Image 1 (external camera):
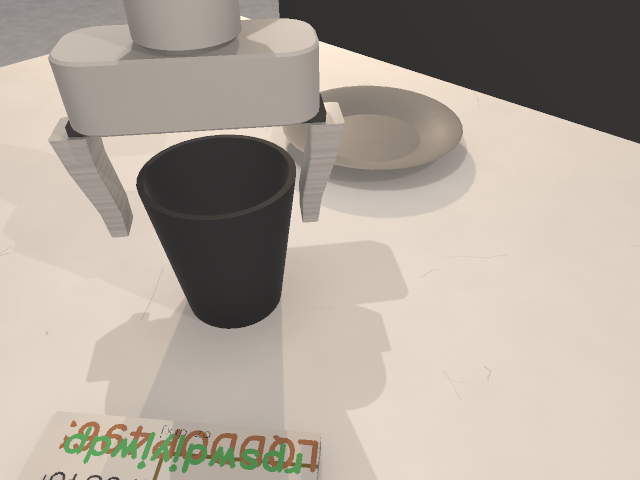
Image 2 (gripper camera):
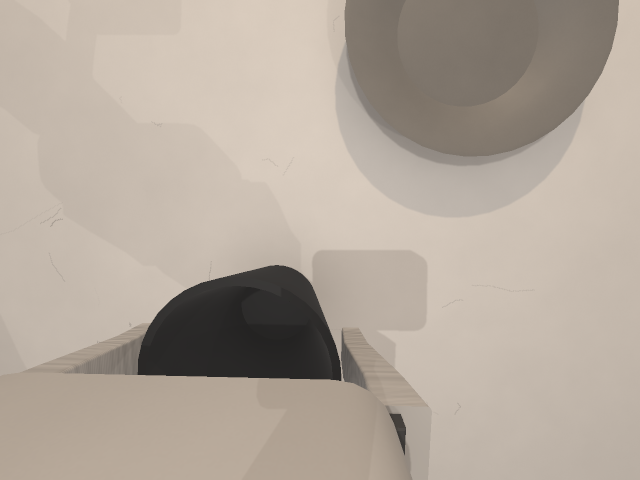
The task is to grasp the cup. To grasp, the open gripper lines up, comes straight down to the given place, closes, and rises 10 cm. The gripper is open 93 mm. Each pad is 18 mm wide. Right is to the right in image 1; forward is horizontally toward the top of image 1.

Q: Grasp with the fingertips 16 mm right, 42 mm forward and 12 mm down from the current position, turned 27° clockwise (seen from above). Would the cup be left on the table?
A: Yes.
